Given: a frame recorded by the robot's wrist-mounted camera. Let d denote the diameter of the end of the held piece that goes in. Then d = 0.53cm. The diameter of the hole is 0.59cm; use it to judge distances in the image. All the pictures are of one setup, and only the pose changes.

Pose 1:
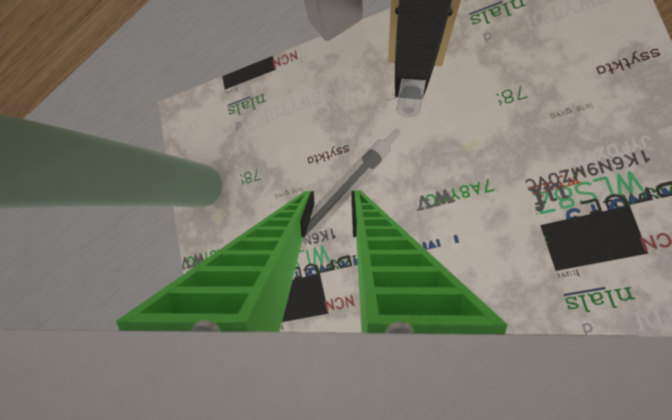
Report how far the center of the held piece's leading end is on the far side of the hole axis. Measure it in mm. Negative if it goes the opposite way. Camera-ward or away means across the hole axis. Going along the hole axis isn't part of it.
+9.3
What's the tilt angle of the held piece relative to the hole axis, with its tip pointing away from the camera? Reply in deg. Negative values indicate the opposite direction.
+9

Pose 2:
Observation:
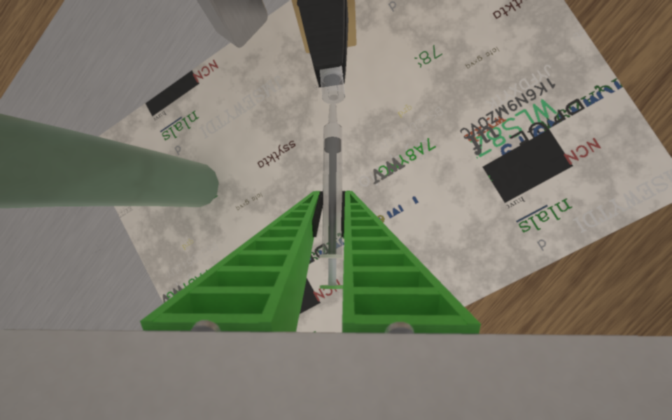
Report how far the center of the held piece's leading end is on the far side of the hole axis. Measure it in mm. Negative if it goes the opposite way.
-3.8
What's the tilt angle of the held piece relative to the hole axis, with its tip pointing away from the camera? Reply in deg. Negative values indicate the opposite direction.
0

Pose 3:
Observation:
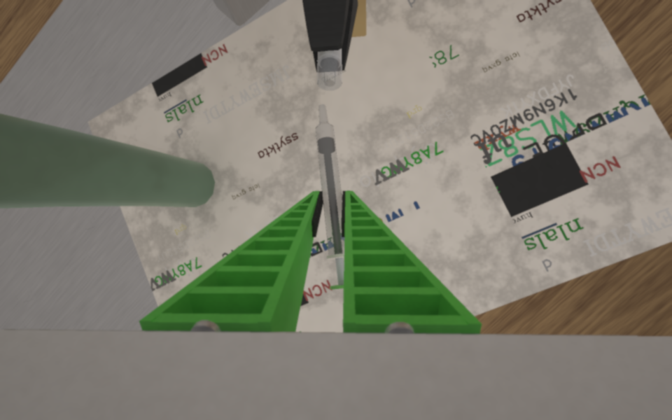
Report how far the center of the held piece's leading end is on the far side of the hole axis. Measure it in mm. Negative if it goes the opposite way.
+10.1
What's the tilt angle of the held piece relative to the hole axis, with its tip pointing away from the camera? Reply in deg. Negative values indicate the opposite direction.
0

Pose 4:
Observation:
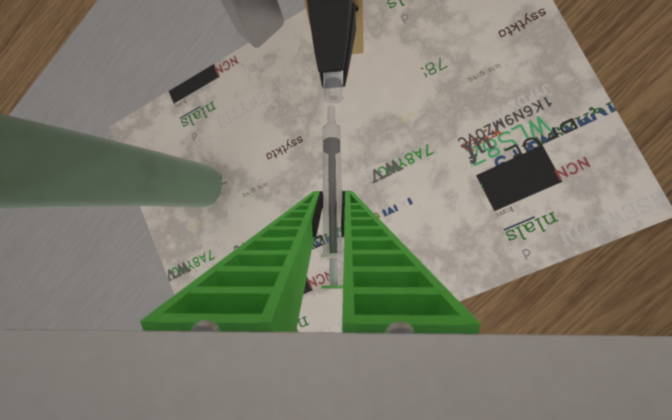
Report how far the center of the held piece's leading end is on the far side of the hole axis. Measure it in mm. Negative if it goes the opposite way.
-23.8
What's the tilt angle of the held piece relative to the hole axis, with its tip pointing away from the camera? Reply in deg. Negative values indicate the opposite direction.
+1
